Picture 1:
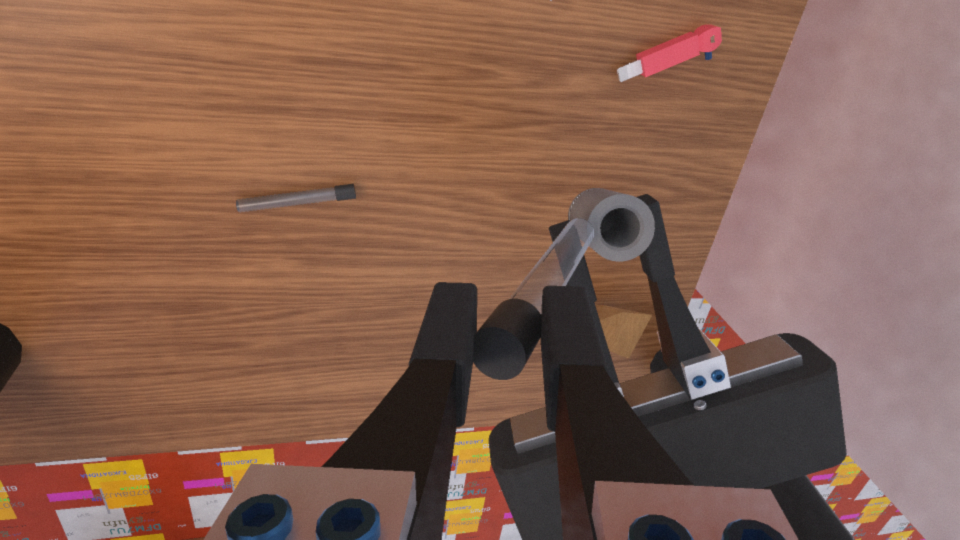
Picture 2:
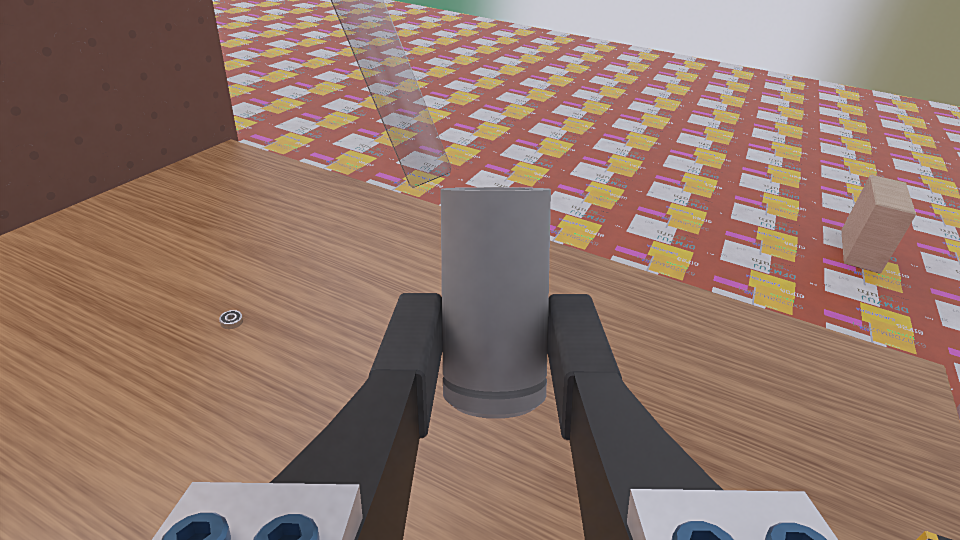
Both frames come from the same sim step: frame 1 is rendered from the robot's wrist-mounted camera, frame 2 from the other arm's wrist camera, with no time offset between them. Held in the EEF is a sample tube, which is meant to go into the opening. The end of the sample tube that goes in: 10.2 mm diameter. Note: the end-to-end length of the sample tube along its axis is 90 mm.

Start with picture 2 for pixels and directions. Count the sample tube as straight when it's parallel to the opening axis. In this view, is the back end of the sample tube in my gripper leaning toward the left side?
Yes

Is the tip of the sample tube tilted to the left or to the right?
The tip is tilted to the right.

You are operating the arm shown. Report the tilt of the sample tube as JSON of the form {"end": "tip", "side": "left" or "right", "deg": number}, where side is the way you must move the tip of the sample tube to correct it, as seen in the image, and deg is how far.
{"end": "tip", "side": "left", "deg": 22}

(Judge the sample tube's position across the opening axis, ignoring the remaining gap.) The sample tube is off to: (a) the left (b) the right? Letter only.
a

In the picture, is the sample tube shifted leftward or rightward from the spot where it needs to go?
It's shifted leftward.

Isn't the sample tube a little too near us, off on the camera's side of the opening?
No

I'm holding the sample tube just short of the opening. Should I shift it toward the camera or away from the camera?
I should shift it toward the camera.

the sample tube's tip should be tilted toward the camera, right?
yes

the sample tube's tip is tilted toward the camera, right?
no
